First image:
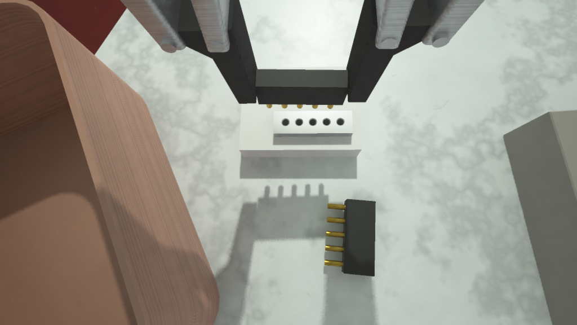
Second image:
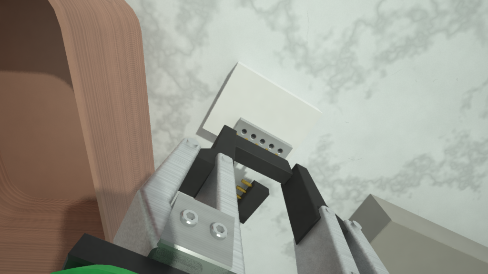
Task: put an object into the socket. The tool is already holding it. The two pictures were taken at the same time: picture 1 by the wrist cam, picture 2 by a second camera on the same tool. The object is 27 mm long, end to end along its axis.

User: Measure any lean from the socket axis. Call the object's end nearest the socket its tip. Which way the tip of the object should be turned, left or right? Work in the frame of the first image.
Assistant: It should be turned to the right.
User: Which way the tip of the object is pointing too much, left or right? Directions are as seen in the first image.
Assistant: It points too much to the left.
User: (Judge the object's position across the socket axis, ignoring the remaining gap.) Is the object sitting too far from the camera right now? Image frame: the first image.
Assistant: Yes
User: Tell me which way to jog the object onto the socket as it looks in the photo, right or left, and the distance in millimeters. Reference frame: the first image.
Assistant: Right, 7.6 millimeters
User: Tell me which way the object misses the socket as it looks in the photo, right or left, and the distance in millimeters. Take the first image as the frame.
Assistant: Left, 7.6 millimeters
